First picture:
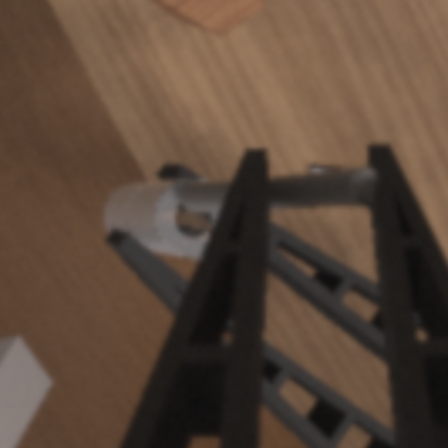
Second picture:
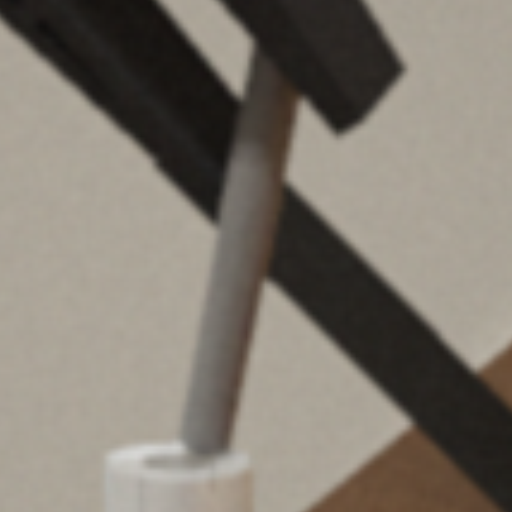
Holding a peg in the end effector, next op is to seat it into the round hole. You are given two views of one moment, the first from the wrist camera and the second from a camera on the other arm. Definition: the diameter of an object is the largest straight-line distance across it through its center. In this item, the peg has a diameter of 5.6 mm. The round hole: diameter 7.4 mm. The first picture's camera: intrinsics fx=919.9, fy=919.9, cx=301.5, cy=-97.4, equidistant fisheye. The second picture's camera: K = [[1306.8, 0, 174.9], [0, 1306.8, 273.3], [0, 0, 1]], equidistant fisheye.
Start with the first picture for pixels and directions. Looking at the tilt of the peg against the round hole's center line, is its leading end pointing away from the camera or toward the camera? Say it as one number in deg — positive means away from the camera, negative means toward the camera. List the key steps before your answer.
Leading end at (192, 197)
30 mm back along its center line: (289, 191)
If it were straight, that would be at (247, 194)
The difference has a component of 44.2 px away from the camera
At about 5.93 px/mm, that's 44.2 / 5.93 = 7.5 mm
Its tail end leans asin(7.5 / 30) = 14° that way, so its leading end points toward the camera
Final answer: -14
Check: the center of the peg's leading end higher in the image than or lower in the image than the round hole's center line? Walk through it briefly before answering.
Leading end at (192, 197), round hole at (194, 217)
Gap along the axis ≈ 0.9 mm
Pushed straight in, it lands at (190, 197)
Its miss has a component of 20.2 px up in the image
Scale that way ≈ 5.29 px/mm
Offset = 20.2 / 5.29 = 3.8 mm
Final answer: higher
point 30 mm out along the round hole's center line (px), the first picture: (250, 219)
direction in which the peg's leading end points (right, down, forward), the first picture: [-0.61, 0.29, 0.74]
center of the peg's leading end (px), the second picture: (203, 445)
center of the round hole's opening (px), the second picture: (178, 461)
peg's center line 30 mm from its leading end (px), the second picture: (257, 169)
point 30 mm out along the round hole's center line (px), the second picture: (180, 168)
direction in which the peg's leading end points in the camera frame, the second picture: [-0.17, 0.94, 0.29]
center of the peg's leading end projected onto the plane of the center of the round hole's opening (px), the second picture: (203, 454)
